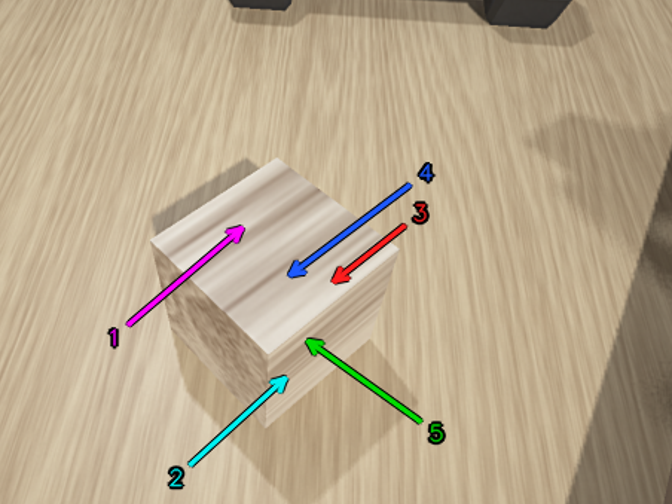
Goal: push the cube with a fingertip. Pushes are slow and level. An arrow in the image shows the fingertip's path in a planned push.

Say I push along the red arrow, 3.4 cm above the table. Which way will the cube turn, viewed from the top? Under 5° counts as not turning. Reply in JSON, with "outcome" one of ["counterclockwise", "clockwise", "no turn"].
{"outcome": "clockwise"}
